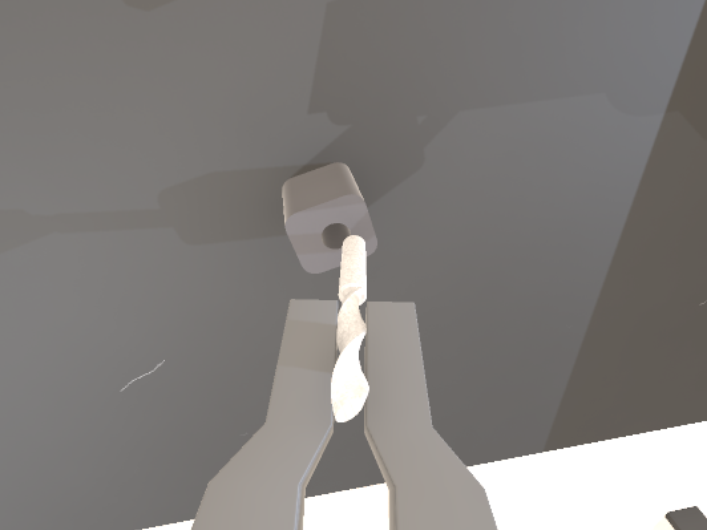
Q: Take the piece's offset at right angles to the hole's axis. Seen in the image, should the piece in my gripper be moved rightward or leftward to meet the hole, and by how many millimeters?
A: Leftward, 4 mm
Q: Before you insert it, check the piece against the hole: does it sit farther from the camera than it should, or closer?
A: Farther
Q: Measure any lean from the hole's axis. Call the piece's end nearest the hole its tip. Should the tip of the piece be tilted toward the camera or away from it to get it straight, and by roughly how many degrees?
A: Toward the camera, 7°
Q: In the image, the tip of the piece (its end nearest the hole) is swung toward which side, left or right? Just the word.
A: right
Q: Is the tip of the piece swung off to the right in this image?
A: Yes.
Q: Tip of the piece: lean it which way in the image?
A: Left
